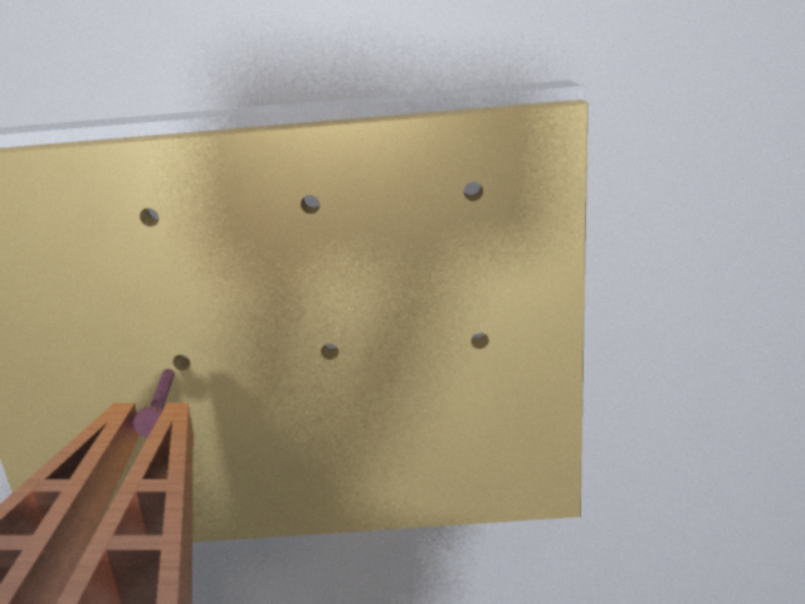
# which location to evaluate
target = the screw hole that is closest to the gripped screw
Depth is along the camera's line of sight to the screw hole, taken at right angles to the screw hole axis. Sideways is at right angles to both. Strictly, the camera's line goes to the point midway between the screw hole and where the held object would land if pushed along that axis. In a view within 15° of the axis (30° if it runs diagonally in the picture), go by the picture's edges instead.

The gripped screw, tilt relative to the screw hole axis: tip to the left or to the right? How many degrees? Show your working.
Tip at (168, 373)
20 mm back along its center line: (152, 419)
If it were straight, that would be at (140, 415)
The difference has a component of 11.6 px to the right
At about 4.75 px/mm, that's 11.6 / 4.75 = 2.4 mm
Its back end leans asin(2.4 / 20) = 7° that way, so its tip points to the left
Answer: left, 7 degrees

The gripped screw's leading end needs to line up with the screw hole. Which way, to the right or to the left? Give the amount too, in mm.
right, 1.2 mm

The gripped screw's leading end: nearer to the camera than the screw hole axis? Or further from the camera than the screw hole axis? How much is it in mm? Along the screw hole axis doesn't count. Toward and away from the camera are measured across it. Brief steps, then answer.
Tip at (168, 373), screw hole at (181, 362)
Gap along the axis ≈ 10.6 mm
Pushed straight in, it lands at (181, 354)
Its miss has a component of 6.6 px nearer to the camera
Scale that way ≈ 3.44 px/mm
Offset = 6.6 / 3.44 = 1.9 mm
Answer: nearer, 1.9 mm

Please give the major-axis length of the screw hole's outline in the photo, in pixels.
18 px

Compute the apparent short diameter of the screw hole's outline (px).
15 px

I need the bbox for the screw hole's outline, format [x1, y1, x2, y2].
[172, 354, 190, 370]

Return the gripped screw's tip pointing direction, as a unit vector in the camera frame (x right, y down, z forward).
[-0.12, -0.42, 0.90]

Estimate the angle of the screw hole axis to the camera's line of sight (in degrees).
31 degrees

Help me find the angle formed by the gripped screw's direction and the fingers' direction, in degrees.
8 degrees

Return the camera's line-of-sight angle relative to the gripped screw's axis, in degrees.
31 degrees

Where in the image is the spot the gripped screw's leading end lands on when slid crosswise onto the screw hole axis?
(169, 381)
